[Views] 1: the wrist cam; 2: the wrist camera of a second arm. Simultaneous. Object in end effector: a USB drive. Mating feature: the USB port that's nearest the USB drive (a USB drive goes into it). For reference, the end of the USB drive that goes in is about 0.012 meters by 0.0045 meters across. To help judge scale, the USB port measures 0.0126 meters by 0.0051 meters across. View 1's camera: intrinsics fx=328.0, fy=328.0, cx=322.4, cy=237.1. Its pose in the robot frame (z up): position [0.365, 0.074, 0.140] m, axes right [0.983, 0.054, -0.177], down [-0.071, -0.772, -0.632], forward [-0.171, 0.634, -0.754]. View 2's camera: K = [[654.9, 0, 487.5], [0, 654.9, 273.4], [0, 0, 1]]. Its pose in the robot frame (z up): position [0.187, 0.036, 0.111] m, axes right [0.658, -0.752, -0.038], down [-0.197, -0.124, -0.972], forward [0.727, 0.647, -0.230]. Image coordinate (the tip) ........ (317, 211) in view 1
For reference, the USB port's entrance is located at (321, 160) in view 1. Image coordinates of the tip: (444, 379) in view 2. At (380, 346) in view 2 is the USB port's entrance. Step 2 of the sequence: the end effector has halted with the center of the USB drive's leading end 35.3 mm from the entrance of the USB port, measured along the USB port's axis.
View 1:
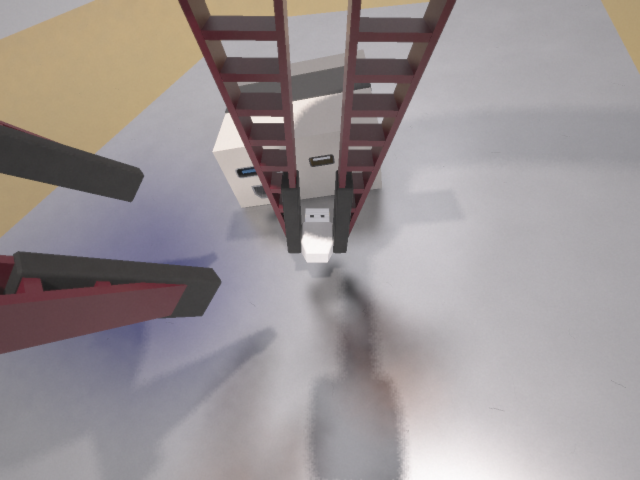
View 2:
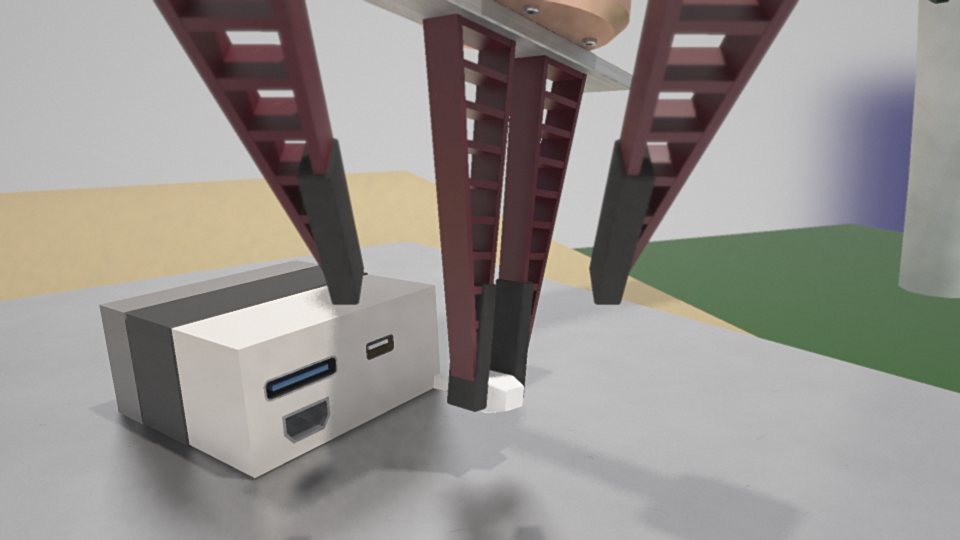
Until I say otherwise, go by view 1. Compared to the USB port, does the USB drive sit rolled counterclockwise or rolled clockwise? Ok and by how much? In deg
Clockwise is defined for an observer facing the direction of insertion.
11.0° clockwise
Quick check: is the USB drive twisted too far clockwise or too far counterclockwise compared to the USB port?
clockwise
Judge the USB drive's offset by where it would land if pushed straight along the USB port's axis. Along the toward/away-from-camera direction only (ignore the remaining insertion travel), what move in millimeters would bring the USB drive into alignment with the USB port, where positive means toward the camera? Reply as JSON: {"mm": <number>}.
{"mm": 4.7}
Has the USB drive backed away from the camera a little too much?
Yes
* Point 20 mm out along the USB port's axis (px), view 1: (322, 184)
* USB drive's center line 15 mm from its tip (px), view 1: (317, 233)
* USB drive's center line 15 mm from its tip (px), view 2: (478, 388)
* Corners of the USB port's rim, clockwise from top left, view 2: (367, 345), (391, 335), (392, 348), (368, 358)
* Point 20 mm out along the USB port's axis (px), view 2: (418, 356)
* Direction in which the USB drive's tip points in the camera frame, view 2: [-0.79, -0.11, 0.60]
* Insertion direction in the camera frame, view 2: [-0.79, -0.11, 0.60]
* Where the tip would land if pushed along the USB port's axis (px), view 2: (374, 359)
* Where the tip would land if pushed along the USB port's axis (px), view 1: (317, 167)
